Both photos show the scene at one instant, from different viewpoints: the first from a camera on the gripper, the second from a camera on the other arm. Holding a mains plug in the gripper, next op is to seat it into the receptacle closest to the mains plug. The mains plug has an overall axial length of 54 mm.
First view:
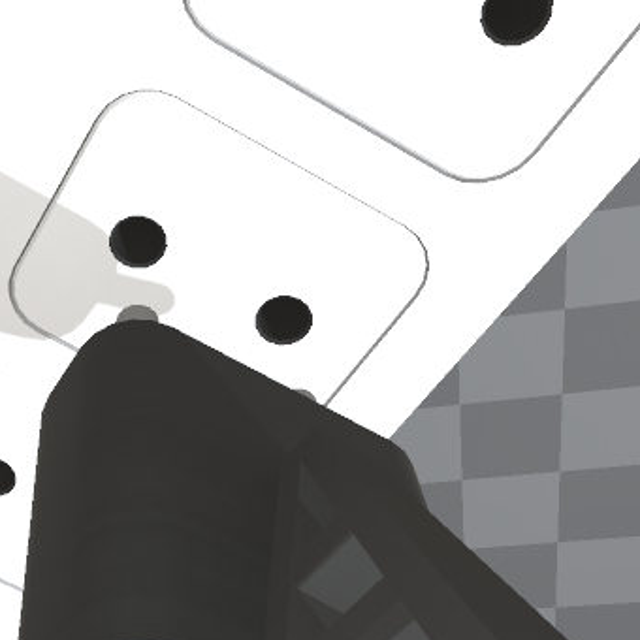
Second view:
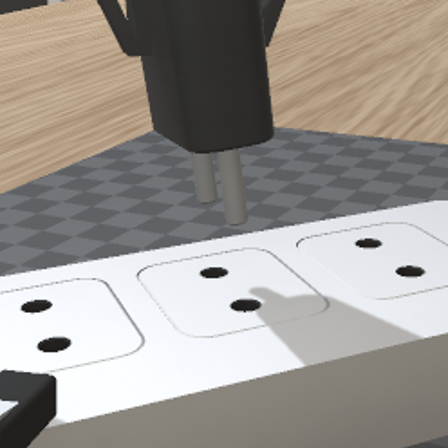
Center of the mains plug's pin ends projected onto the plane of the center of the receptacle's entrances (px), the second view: (227, 286)
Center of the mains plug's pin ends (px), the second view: (222, 211)
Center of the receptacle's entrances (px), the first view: (211, 282)
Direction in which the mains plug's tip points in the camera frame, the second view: [0.10, 0.85, 0.51]
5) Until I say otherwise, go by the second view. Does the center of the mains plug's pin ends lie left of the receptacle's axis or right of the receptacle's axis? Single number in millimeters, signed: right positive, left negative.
0
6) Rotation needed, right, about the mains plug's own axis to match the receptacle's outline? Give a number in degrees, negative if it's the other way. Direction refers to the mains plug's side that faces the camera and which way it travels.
+2
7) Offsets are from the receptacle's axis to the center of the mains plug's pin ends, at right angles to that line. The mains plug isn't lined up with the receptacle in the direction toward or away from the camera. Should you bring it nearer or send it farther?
Nearer
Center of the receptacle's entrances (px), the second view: (229, 288)
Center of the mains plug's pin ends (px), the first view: (217, 363)
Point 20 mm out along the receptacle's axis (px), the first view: (205, 377)
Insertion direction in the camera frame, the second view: [0.02, 0.83, 0.55]
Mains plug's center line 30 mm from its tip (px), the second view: (199, 51)
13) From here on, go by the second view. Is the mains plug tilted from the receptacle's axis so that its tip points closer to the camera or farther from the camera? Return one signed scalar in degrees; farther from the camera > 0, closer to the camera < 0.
-3
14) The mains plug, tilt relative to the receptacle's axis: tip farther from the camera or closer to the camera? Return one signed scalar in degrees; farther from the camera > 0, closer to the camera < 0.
-3
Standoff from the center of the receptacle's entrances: 16 mm
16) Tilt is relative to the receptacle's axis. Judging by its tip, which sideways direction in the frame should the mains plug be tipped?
Left
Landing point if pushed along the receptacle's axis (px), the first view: (221, 287)
